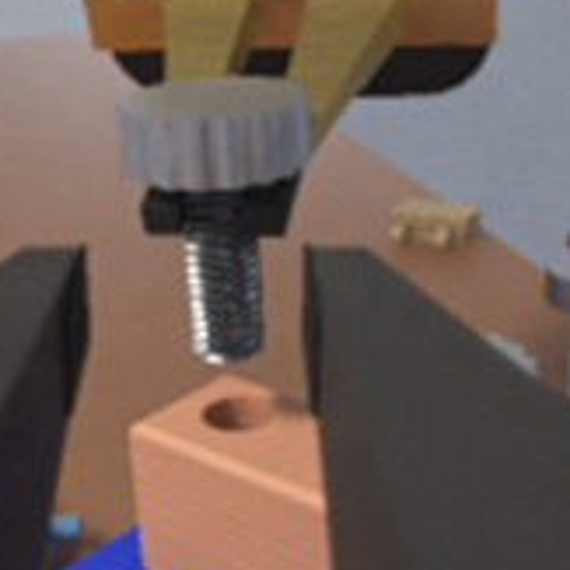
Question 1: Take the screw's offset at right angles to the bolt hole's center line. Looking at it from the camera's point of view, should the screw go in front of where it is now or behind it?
behind
